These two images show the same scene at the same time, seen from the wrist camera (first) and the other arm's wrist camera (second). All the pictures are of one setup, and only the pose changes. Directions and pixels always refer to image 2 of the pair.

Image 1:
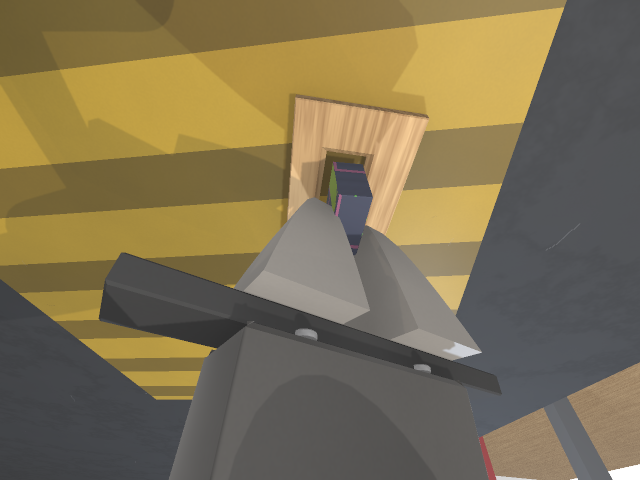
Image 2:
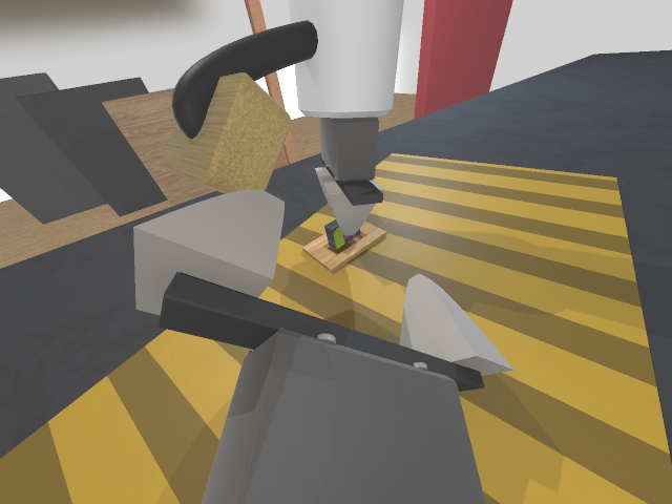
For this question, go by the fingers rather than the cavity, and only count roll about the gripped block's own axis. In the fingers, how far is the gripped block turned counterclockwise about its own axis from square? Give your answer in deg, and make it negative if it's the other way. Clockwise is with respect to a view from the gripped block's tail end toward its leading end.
27
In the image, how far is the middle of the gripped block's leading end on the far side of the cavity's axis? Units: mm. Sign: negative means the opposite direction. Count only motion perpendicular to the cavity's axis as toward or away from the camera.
1
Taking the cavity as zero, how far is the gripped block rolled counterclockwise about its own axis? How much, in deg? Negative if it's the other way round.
1
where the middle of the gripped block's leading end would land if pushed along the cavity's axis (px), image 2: [345, 240]
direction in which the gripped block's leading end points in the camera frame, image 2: [0.17, 0.76, 0.62]

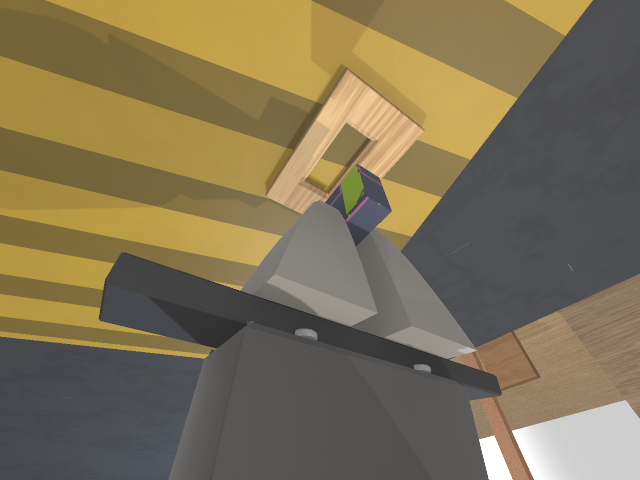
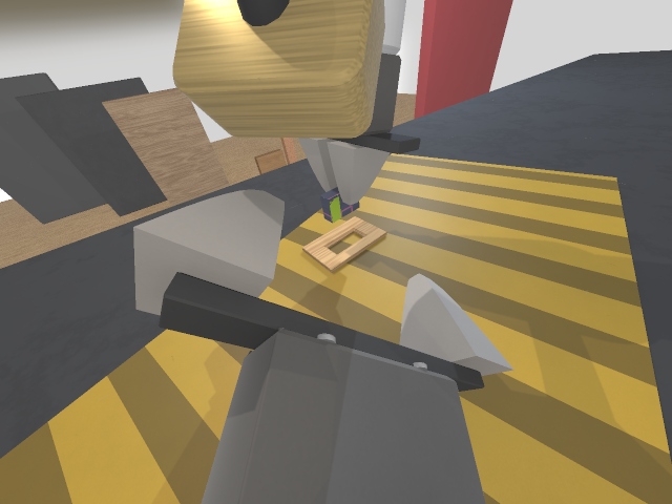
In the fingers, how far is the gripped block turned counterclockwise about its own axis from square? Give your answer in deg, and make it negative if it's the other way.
0
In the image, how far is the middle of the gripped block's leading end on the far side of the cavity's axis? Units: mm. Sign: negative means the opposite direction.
0
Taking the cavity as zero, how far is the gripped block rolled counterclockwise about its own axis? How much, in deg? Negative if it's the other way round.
0
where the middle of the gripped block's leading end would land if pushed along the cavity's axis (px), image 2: [345, 240]
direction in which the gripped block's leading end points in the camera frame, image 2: [0.12, 0.73, 0.68]

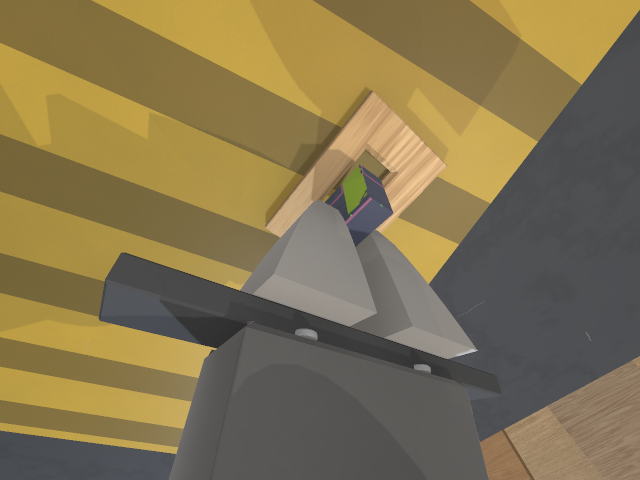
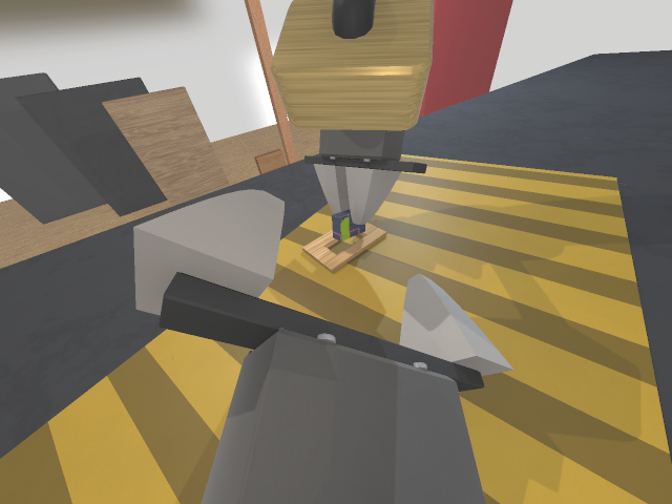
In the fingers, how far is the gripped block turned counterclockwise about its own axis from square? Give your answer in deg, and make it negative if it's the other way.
-3
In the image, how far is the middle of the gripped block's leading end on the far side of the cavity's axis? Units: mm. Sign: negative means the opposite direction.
-1
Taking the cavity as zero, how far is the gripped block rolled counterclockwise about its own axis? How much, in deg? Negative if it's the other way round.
3
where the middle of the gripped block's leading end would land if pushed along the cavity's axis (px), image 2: [350, 240]
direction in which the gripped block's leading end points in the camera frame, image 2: [0.04, 0.87, 0.49]

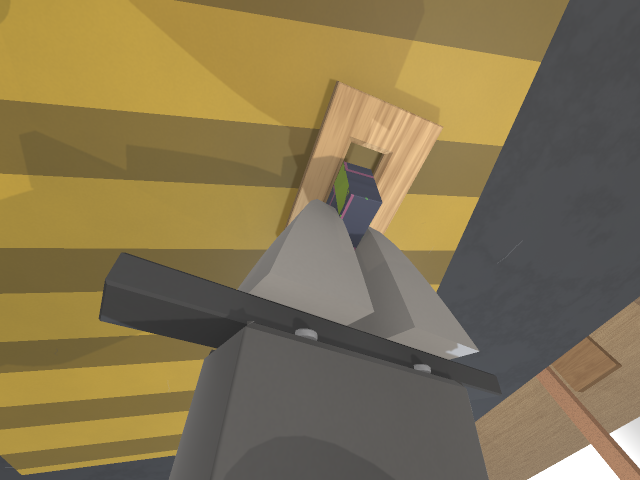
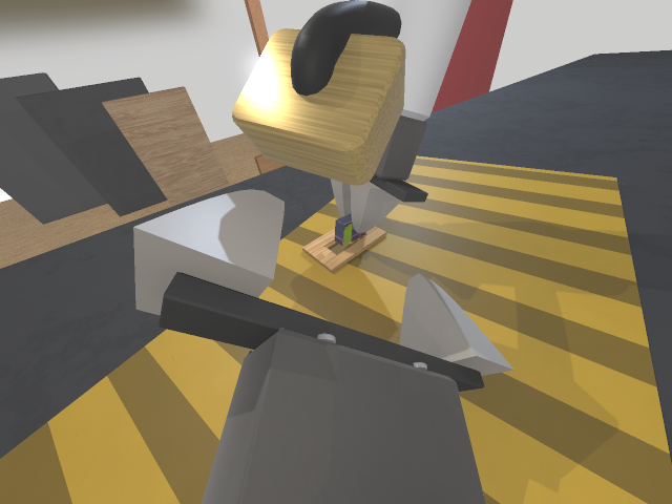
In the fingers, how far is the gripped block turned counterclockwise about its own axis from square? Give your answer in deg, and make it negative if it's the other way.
15
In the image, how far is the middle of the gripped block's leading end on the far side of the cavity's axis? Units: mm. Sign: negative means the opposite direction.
-1
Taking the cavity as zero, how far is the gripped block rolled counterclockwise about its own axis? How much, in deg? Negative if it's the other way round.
3
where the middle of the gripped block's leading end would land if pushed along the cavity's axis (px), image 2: [350, 240]
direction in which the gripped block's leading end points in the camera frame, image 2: [-0.05, 0.78, 0.62]

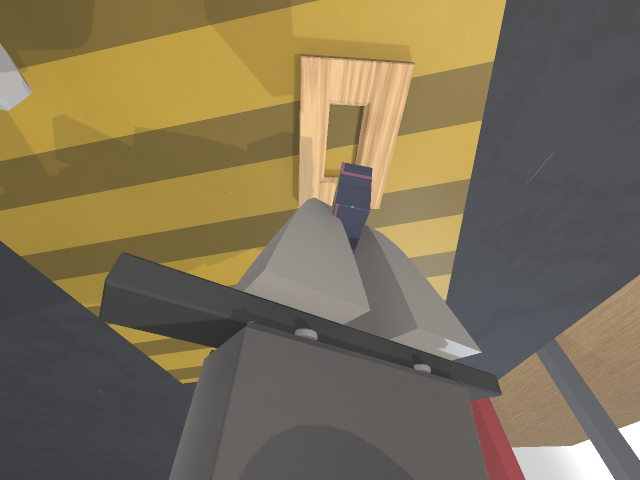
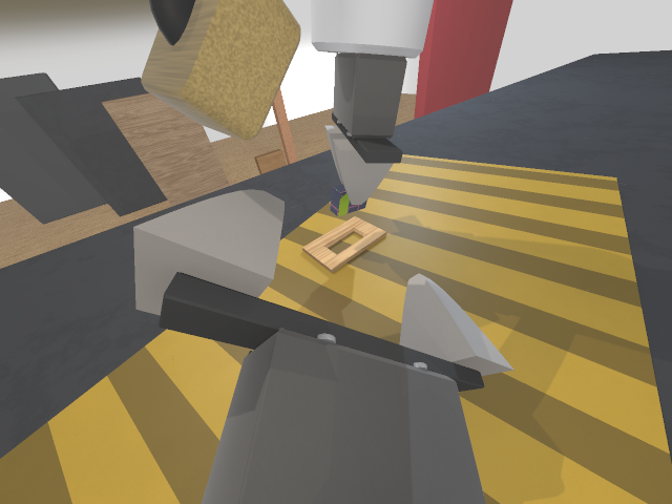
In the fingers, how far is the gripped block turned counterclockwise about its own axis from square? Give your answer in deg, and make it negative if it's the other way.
27
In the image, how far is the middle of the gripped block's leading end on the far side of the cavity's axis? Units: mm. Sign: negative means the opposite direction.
4
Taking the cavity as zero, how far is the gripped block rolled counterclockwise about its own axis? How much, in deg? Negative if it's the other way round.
-4
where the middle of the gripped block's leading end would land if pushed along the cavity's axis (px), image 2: [351, 237]
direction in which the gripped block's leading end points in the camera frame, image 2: [-0.13, 0.71, 0.70]
